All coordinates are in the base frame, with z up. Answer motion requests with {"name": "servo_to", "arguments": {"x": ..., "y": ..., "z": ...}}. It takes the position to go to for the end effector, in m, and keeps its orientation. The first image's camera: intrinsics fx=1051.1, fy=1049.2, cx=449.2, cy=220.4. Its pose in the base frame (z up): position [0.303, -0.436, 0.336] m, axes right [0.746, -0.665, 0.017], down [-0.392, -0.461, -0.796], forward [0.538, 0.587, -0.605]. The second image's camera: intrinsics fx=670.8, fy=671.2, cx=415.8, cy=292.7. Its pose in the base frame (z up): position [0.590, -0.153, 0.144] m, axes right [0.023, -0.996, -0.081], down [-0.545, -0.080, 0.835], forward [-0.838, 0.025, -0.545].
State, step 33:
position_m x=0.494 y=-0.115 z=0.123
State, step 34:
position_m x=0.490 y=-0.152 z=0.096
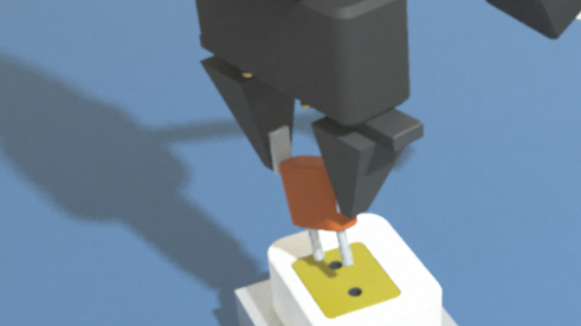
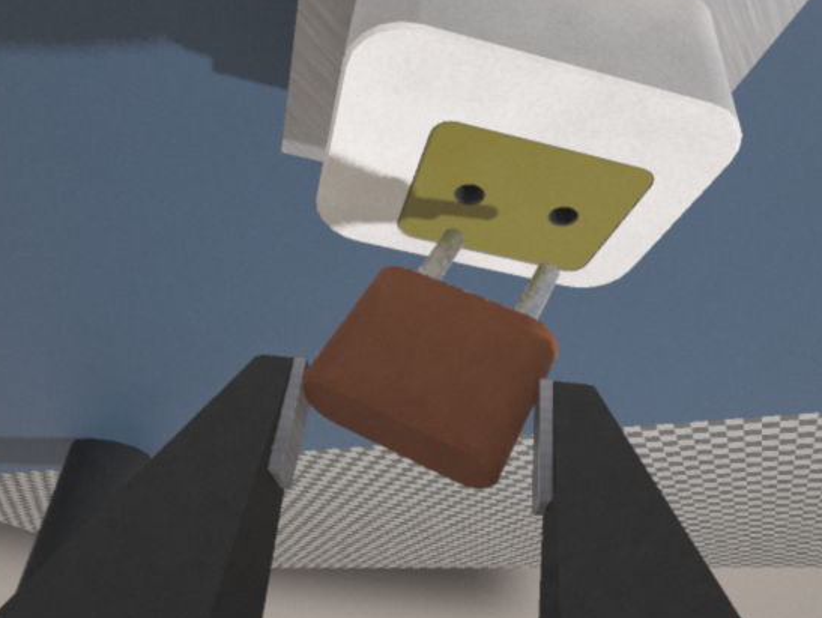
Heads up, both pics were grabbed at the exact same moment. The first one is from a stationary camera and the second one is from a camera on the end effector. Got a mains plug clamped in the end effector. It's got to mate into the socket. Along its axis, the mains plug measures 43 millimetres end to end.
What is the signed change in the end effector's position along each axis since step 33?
x=-0.004 y=-0.037 z=-0.027
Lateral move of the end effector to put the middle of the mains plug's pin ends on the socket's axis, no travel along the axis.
{"name": "servo_to", "arguments": {"x": 0.493, "y": -0.154, "z": 0.096}}
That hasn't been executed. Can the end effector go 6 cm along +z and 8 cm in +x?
{"name": "servo_to", "arguments": {"x": 0.570, "y": -0.152, "z": 0.156}}
